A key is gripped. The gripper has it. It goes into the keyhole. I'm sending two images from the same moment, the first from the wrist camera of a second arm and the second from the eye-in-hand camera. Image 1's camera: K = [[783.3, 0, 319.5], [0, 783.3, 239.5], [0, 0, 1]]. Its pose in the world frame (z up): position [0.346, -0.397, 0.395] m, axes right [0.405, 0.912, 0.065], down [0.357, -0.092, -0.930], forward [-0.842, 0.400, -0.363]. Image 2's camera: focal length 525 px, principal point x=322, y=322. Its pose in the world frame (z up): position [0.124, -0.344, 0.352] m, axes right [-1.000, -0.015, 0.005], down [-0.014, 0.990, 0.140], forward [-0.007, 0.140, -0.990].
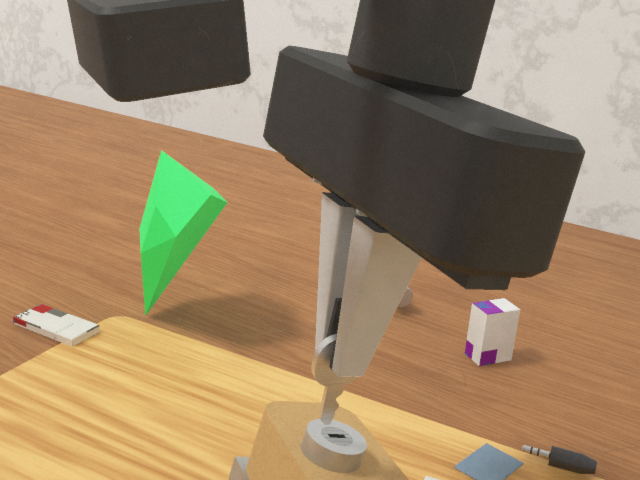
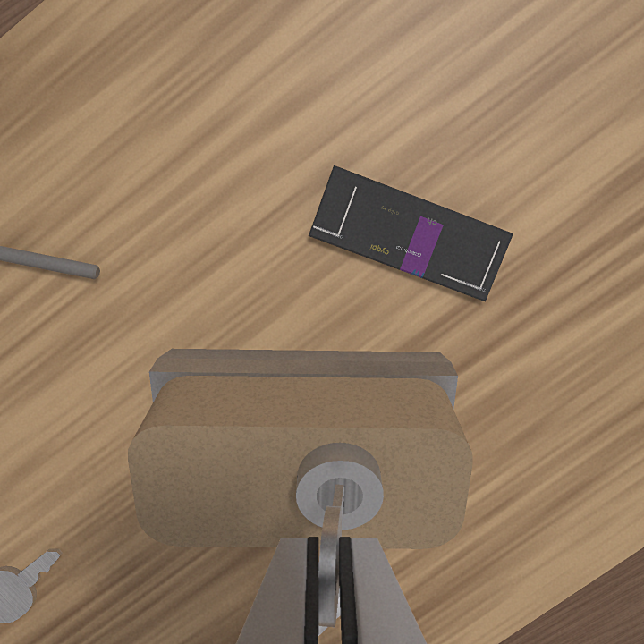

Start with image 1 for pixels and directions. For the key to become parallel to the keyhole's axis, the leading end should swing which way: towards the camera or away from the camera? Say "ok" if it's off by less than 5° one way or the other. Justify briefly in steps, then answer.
If it were straight, the key would be seen about 63° from end-on
It's seen about 52° from end-on
Its rear end leans 63 - 52 = 11° towards the camera, so its leading end points away from the camera
So: Towards
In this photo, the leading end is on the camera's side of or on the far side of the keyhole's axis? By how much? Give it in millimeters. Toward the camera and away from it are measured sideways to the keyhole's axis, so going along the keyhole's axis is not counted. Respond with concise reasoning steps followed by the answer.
Image 1: leading end at x=326, y=423, keyhole at x=336, y=436
Image 2: leading end at x=340, y=491, keyhole at x=339, y=496
Let g be the gap along the axis, d the offset away from image 1's camera, and s the offset to the right in image 1
s ≈ -5.5 mm
In image 1 it looks 3.2 mm out along the axis: 0.89 g + 0.46 d = 3.2
In image 2 it looks 0.2 mm across the axis (right is positive): 0.78 d - 0.63 s = 0.2
Solving: g = 5.8 mm, d = -4.2 mm
So: Camera's side, 4.2 mm
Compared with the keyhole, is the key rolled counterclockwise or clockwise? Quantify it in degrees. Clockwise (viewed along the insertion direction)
Counterclockwise, 1°
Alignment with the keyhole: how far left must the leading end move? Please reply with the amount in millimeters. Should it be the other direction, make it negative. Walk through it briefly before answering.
Leading end at x=326, y=423, keyhole at x=336, y=436
Gap along the axis ≈ 5.8 mm
Pushed straight in, it lands at x=322, y=435
Its miss has a component of 14.0 px left
Scale that way ≈ 2.56 px/mm
Offset = 14.0 / 2.56 = 5.5 mm
So: -5.5
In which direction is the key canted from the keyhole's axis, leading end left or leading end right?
Right
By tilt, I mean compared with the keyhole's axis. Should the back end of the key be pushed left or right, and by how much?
Right, 5°
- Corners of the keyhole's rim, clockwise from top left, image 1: x=327, y=433, x=343, y=434, x=346, y=438, x=329, y=437
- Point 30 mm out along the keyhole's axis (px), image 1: x=360, y=368
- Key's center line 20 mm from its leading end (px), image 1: x=335, y=381
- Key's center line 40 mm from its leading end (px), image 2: x=326, y=598
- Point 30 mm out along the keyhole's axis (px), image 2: x=343, y=586
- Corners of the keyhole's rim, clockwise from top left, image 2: x=335, y=485, x=344, y=485, x=343, y=507, x=334, y=507
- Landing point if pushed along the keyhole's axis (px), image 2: x=339, y=477
